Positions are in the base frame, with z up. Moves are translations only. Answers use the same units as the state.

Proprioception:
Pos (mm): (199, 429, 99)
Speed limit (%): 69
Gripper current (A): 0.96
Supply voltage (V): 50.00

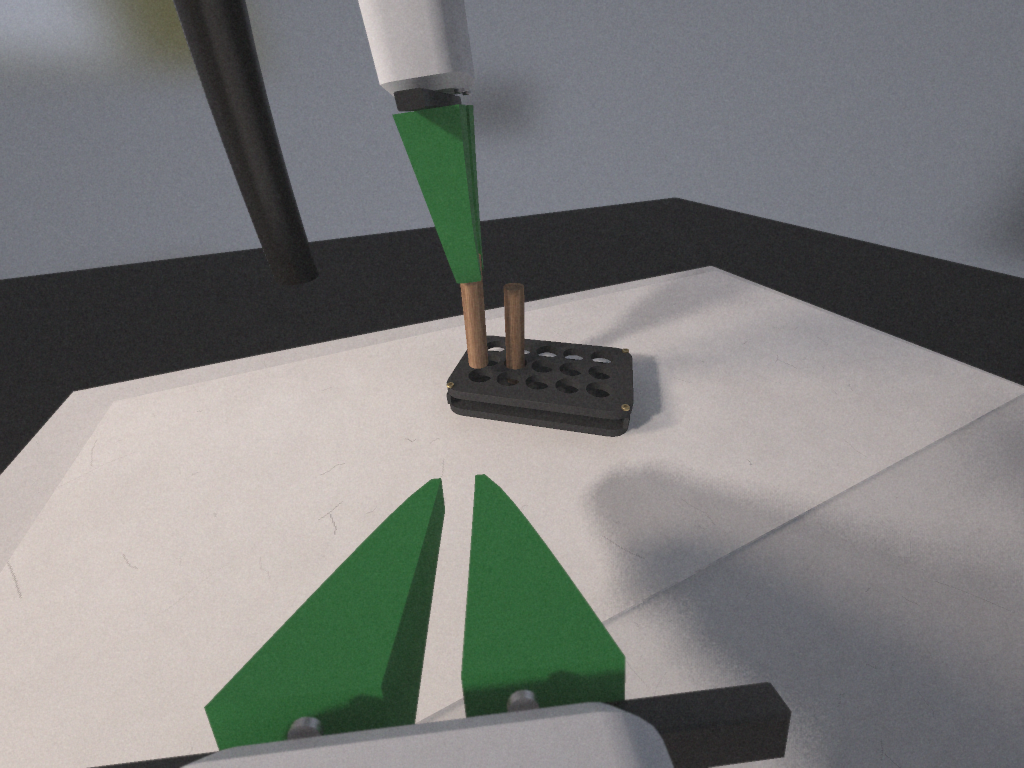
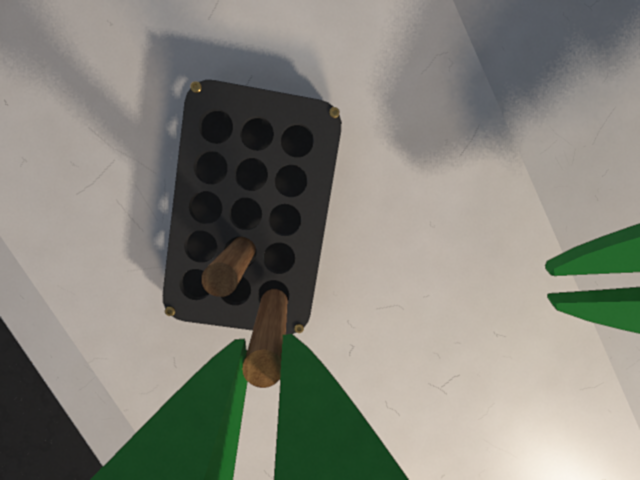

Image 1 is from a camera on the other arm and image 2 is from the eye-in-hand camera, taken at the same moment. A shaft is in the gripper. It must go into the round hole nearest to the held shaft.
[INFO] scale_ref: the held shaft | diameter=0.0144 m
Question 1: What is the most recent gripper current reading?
0.96 A
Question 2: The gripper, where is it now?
(199, 429, 99)
